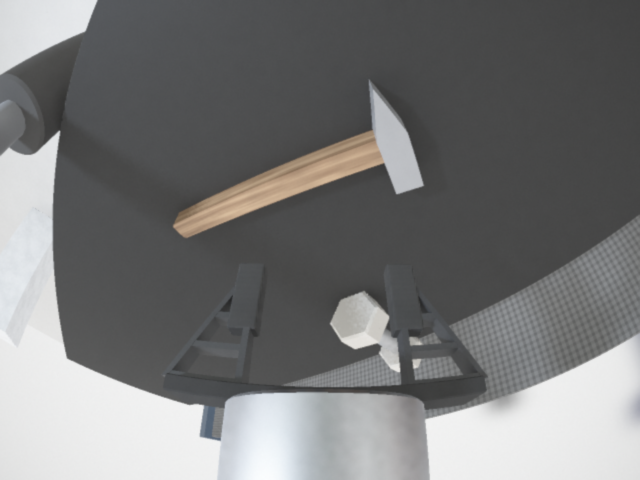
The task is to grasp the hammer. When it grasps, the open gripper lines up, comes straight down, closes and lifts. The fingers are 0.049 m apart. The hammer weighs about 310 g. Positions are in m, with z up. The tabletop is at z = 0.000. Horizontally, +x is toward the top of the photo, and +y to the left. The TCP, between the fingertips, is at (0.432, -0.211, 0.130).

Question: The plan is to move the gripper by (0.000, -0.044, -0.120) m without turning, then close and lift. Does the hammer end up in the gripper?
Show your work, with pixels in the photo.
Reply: Open fingertips: (353, 132) and (420, 135)
Their height above the table: 0.011 m
Way in: clear.
The fingers overlap it by 0.012 m from their tips.
Width at the pads: 0.025 m
Once gripped, the pads press on it about 15° from head-on.
Weight: about 310 g
Center of mass: (376, 151), 0.018 m horizontally from the middle of where it's gripped
The pads can hold that.
Answer: Yes.

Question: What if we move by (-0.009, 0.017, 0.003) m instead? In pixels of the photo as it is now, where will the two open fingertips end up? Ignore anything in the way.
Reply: (232, 285) and (344, 287)

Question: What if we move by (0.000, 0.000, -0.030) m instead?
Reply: (275, 219) and (377, 220)
